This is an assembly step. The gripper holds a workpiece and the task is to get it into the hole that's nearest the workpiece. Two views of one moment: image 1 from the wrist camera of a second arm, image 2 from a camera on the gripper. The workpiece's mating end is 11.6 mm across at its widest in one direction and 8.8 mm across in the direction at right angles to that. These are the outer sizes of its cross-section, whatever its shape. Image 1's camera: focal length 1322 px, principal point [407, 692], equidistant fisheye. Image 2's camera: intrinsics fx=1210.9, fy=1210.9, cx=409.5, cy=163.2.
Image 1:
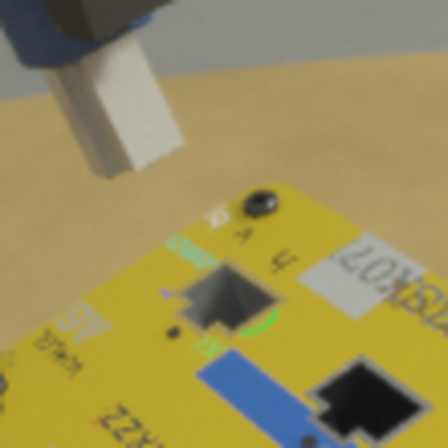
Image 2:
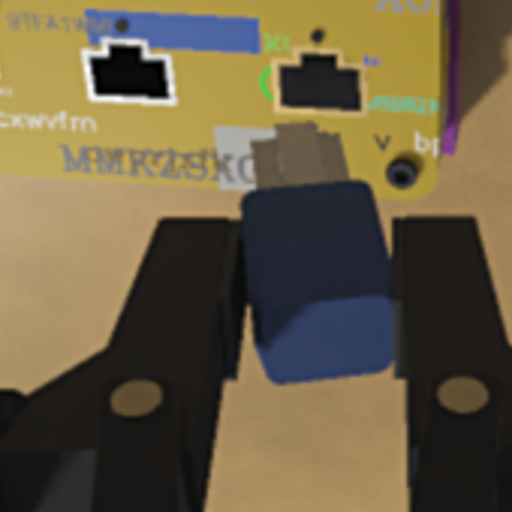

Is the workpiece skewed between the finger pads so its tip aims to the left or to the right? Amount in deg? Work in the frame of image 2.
Left, 9°
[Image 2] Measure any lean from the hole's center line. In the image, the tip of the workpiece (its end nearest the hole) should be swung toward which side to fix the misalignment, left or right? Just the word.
right
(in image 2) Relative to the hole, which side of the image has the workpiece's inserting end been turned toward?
Left
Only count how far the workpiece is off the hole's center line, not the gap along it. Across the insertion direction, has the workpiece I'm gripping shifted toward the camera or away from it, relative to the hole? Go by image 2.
It has shifted toward the camera.
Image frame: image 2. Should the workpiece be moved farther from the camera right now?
Yes
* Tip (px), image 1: [142, 155]
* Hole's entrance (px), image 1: [228, 297]
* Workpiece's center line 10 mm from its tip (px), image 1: [106, 81]
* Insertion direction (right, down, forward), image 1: [0.18, 0.53, 0.83]
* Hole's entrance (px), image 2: [319, 88]
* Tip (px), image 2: [295, 156]
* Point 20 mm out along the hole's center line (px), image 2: [294, 160]
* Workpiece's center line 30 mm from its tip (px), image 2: [322, 305]
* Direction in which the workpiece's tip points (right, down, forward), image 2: [-0.17, -0.55, 0.82]
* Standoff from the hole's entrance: 24.5 mm
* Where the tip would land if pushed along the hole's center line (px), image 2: [327, 68]
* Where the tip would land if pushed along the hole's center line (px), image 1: [202, 307]
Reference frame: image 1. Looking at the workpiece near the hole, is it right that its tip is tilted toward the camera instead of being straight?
Yes
